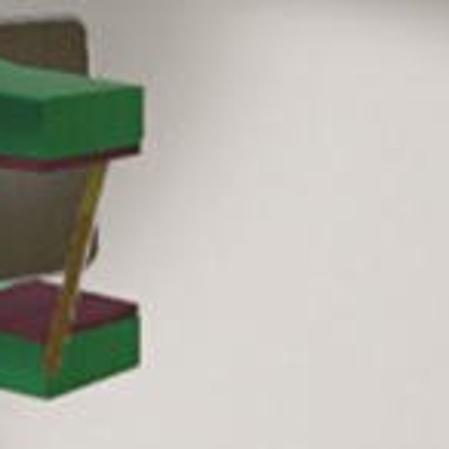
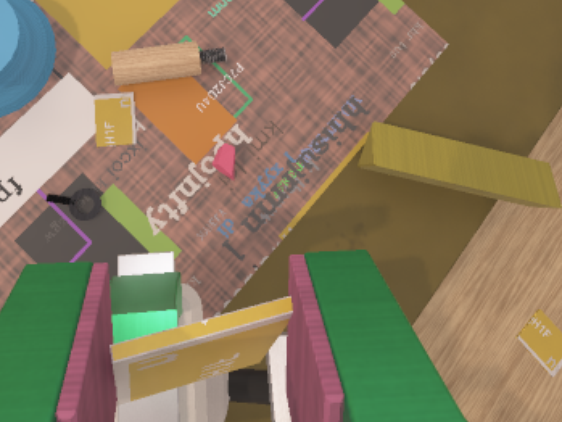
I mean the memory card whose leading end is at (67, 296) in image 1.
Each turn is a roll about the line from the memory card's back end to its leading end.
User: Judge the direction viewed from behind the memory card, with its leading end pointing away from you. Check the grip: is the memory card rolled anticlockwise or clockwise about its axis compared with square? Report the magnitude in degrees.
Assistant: 12.9° anticlockwise
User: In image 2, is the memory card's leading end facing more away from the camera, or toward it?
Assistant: away
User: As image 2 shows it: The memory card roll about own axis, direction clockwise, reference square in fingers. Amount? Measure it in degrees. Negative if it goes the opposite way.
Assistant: -12.9
